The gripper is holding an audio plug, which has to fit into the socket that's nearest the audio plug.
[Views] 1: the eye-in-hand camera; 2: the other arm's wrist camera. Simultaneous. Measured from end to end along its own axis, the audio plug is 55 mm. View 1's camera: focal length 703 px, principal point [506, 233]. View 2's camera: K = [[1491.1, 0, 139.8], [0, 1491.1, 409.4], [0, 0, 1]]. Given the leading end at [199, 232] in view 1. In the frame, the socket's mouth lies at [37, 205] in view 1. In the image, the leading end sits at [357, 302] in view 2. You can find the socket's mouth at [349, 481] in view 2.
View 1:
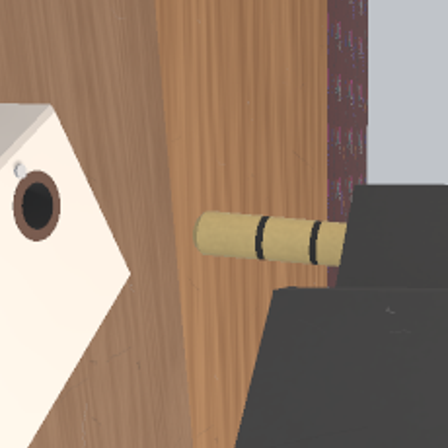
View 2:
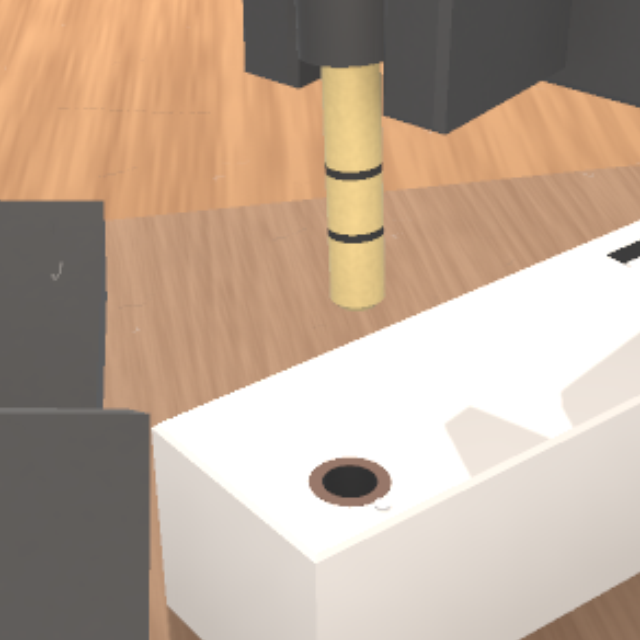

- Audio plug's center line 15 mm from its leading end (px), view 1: [304, 241]
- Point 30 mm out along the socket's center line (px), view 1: [245, 211]
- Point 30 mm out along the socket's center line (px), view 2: [350, 268]
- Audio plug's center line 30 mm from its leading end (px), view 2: [350, 51]
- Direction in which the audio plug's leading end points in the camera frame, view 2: [0.10, 0.86, 0.50]
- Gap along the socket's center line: 23.8 mm
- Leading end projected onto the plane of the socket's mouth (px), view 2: [356, 466]
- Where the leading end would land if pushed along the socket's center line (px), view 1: [33, 227]
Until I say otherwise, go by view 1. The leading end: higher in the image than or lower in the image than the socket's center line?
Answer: Lower
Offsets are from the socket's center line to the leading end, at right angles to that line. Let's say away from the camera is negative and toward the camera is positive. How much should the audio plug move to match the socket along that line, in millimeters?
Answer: -0.7 mm
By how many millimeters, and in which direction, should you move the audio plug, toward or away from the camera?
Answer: 0.7 mm away from the camera
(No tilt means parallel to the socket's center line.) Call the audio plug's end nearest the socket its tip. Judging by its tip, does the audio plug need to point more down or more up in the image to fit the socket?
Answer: down
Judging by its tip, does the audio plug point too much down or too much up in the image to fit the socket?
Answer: up
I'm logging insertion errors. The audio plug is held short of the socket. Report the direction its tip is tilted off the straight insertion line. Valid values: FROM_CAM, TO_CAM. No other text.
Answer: TO_CAM
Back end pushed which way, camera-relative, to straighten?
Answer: Toward the camera.
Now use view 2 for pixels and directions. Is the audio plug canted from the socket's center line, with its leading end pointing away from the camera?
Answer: No
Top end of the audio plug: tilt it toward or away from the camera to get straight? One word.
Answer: toward
